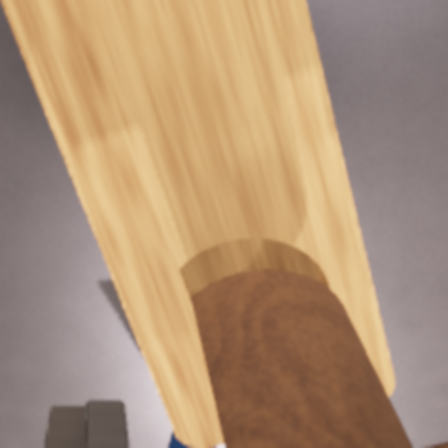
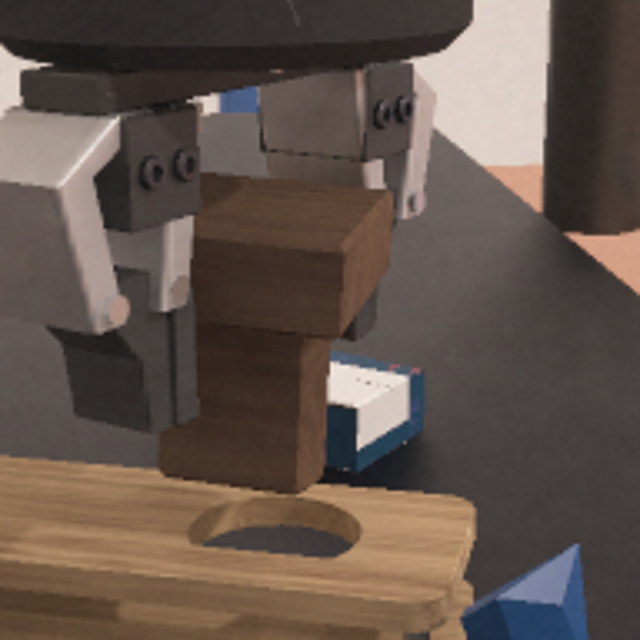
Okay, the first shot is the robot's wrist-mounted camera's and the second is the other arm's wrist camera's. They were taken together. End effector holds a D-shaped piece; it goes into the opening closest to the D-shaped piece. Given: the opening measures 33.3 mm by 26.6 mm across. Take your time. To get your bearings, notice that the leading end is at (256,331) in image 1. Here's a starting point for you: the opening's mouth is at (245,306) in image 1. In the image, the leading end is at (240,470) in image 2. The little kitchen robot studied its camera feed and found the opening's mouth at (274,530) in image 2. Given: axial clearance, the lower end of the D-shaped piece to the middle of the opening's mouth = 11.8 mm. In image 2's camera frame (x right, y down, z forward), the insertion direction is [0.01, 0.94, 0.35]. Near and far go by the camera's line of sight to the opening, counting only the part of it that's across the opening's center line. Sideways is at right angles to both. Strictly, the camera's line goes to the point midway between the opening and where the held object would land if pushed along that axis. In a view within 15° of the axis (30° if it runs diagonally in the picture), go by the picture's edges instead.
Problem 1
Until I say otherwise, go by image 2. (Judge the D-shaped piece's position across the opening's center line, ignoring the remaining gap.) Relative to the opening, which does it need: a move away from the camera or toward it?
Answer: toward

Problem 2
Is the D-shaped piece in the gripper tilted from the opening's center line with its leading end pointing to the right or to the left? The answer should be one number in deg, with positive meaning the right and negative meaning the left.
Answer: -3

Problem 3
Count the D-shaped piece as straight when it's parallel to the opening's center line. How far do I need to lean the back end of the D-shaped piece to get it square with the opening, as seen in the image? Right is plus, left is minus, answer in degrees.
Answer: -3°

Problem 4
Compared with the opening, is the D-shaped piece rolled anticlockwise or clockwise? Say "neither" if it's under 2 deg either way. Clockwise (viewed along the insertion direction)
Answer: neither

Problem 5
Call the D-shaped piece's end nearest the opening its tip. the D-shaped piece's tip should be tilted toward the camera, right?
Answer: yes

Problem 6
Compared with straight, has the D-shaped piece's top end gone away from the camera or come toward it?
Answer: Toward
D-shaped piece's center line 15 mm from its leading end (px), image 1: (283,413)
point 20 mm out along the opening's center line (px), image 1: (277,399)
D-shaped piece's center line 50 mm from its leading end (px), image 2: (249,212)
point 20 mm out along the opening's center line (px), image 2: (273,433)
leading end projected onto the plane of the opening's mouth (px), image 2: (242,526)
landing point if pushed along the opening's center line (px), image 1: (239,281)
